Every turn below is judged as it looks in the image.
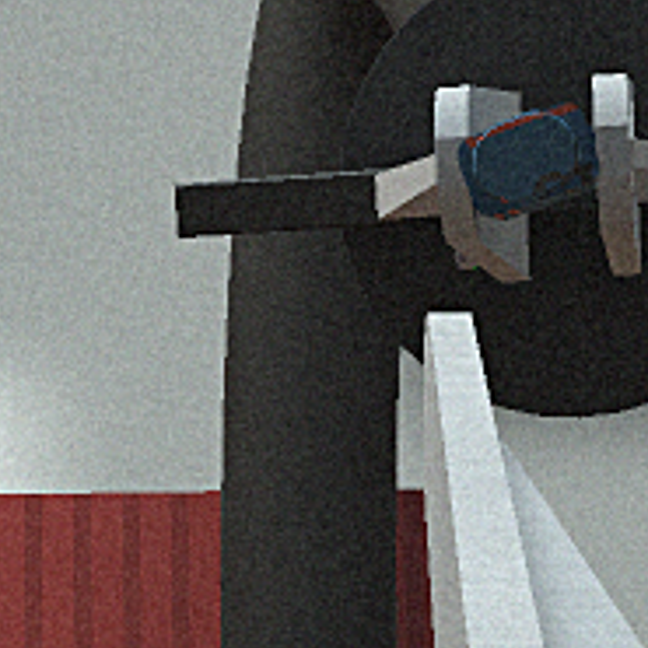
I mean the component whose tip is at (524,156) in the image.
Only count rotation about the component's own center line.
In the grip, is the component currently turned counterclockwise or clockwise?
Counterclockwise

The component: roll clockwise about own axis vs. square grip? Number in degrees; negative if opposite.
-16
